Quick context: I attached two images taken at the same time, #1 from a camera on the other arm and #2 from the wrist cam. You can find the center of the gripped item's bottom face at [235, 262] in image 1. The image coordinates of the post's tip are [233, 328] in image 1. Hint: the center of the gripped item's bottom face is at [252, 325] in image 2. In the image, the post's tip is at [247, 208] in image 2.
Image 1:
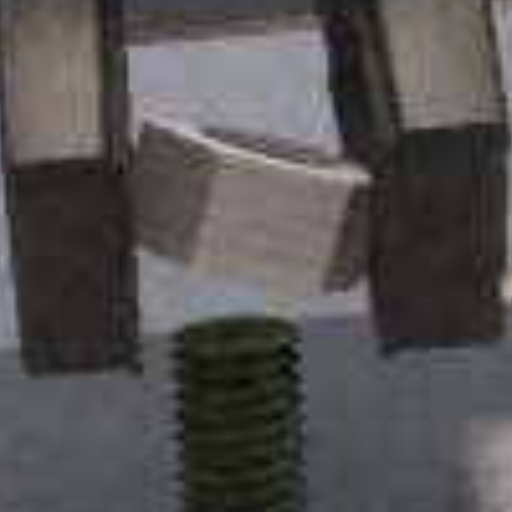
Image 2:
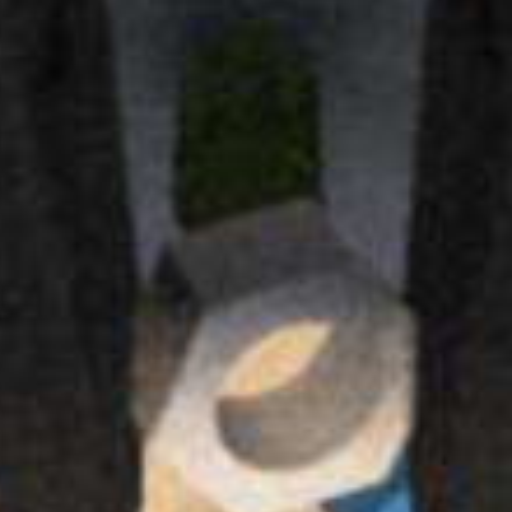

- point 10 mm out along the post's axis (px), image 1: [224, 162]
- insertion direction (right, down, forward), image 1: [0.10, 0.96, 0.28]
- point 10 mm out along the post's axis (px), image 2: [247, 316]
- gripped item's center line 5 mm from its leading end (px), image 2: [286, 379]
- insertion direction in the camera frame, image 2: [0.03, -0.61, 0.79]
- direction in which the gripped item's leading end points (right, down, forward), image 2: [-0.30, -0.57, 0.76]
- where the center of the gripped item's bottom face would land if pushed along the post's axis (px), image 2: [252, 275]
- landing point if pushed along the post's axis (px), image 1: [239, 342]
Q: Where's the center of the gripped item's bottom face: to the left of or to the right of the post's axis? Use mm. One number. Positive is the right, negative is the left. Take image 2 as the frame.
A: 0
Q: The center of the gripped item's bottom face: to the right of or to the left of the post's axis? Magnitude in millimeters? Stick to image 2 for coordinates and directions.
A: 0 mm
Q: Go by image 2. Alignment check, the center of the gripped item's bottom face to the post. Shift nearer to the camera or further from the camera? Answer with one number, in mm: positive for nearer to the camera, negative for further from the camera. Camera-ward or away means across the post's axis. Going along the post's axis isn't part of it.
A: 4
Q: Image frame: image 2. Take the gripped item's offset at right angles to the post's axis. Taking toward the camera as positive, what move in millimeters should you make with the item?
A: 4 mm
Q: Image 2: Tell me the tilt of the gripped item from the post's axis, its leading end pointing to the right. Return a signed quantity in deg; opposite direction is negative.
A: -19.0
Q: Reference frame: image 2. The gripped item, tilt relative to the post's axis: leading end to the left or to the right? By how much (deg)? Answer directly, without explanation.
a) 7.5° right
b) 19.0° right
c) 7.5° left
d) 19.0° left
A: d
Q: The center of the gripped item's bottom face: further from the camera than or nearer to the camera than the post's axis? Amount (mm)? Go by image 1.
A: 4 mm nearer
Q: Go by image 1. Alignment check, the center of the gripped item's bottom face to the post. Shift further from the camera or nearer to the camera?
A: further
